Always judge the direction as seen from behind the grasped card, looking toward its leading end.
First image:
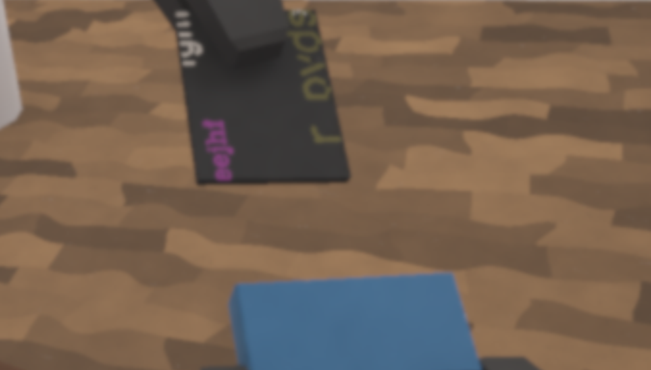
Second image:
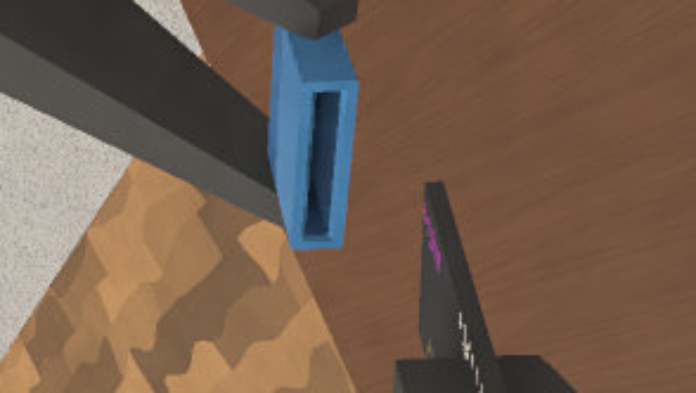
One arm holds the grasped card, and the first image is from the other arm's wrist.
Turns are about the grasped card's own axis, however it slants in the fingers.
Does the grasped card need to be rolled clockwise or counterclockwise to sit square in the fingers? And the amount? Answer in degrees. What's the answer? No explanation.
4 deg clockwise
